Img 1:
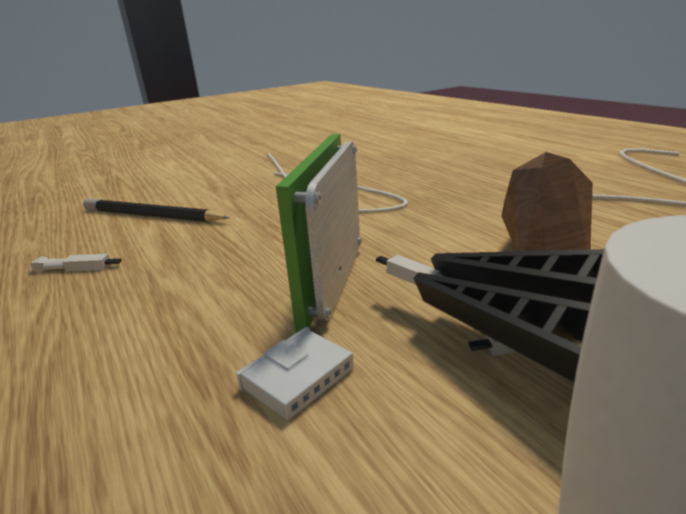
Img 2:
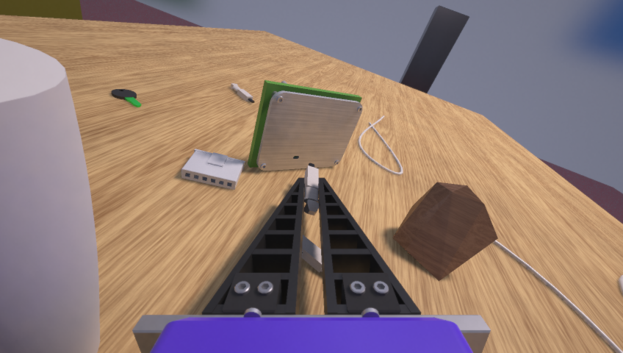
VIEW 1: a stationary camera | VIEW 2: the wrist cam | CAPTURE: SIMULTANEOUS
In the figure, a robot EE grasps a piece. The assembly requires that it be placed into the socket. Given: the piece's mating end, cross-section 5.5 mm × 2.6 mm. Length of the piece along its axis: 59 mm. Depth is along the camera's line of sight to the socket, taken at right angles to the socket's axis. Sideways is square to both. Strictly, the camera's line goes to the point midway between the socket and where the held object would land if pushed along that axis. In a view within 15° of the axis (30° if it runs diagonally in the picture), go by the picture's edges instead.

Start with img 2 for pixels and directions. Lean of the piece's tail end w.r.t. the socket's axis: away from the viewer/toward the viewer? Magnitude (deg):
Toward, 23°
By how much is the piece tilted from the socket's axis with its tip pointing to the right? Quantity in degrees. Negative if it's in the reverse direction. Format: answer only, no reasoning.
+21
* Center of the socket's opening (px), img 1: [339, 269]
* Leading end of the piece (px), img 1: [378, 258]
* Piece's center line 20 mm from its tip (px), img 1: [409, 270]
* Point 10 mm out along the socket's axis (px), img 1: [357, 270]
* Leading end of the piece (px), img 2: [311, 164]
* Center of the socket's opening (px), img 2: [296, 157]
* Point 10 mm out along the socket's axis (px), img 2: [301, 163]
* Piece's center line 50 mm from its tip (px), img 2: [311, 203]
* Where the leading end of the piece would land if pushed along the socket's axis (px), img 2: [299, 151]
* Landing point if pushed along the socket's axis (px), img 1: [339, 256]
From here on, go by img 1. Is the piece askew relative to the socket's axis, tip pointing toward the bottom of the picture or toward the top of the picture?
Up
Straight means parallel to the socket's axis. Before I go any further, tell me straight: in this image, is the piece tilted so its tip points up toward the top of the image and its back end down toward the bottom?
Yes
